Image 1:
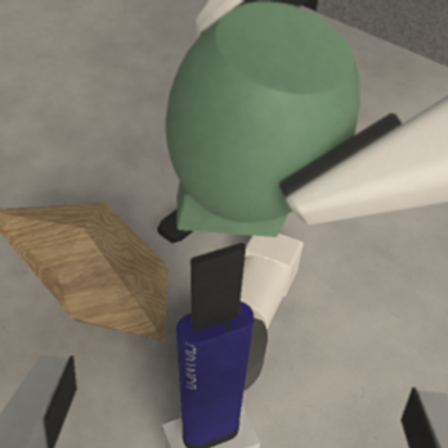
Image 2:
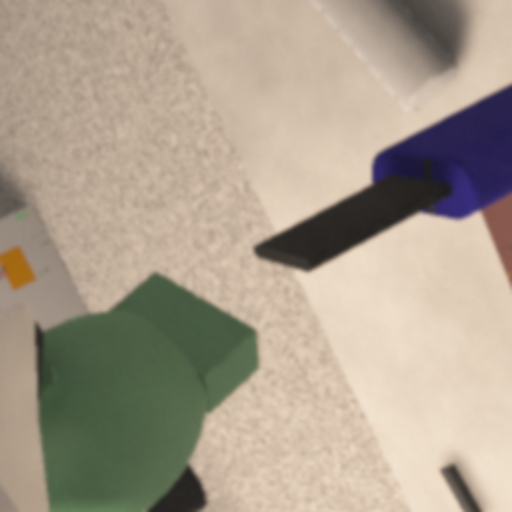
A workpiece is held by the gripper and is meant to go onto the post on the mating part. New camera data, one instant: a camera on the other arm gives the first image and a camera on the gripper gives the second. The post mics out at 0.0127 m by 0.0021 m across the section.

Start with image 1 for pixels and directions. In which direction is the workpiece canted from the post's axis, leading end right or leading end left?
left
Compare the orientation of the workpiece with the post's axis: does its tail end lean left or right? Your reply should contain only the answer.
right
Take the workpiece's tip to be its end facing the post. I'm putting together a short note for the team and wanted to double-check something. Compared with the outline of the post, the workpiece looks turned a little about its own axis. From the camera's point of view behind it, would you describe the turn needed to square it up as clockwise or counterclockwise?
Counterclockwise
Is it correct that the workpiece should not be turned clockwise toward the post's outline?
Yes
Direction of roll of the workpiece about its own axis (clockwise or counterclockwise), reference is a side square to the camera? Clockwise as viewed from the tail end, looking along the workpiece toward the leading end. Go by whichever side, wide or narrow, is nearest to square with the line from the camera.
counterclockwise
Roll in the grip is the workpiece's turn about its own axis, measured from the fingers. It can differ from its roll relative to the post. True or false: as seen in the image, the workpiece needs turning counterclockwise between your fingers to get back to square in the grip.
True
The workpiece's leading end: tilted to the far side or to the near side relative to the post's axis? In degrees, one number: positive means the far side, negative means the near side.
+7
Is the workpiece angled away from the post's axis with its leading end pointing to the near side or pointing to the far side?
far side
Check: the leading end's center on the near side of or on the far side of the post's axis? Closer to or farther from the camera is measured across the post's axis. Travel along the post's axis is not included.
near side
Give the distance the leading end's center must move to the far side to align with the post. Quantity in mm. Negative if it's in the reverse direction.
+2.5
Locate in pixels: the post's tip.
[218, 253]
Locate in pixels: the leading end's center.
[226, 215]
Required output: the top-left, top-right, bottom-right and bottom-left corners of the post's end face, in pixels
[189, 258], [243, 241], [247, 248], [193, 265]
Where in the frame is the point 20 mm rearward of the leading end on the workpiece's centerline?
[253, 140]
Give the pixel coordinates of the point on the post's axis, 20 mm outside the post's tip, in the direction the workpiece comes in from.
[221, 181]
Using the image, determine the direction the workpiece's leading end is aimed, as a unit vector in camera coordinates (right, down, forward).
[-0.17, 0.46, 0.87]
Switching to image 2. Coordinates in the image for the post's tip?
[281, 258]
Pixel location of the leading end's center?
[207, 318]
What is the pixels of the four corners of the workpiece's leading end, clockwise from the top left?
[154, 268], [258, 328], [261, 369], [163, 308]
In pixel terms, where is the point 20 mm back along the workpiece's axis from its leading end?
[105, 408]
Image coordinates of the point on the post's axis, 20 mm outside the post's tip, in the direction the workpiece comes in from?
[166, 319]
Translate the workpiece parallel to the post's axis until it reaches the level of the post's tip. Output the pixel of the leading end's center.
[284, 276]
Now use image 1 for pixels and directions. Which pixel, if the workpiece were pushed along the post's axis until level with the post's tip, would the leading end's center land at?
[224, 262]
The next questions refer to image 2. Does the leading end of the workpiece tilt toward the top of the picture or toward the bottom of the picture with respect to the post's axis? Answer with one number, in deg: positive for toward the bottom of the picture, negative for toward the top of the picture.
-12
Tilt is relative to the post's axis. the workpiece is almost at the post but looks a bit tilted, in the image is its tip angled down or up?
its tip is angled up.
